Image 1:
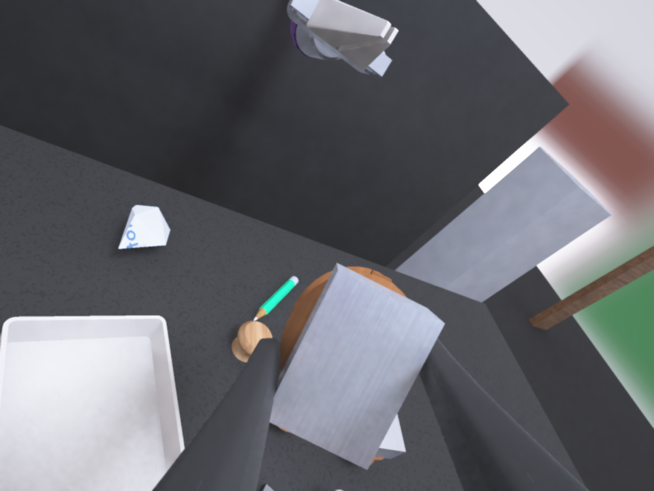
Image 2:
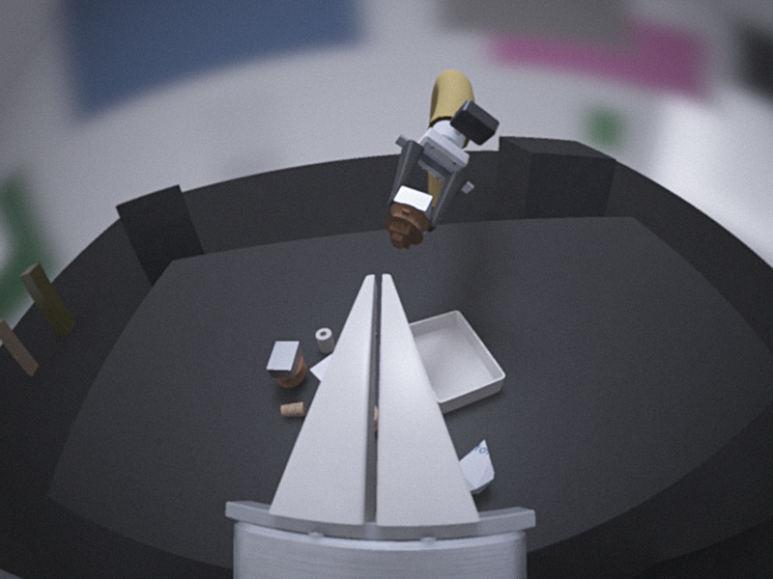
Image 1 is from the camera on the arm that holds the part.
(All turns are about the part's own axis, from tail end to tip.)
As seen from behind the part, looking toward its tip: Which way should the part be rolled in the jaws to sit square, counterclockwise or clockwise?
counterclockwise

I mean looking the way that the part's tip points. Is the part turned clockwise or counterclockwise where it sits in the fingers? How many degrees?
28 degrees clockwise

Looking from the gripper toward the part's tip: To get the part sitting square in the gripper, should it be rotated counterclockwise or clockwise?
counterclockwise

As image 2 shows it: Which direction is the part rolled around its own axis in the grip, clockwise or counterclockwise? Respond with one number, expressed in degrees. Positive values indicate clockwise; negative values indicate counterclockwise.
-28
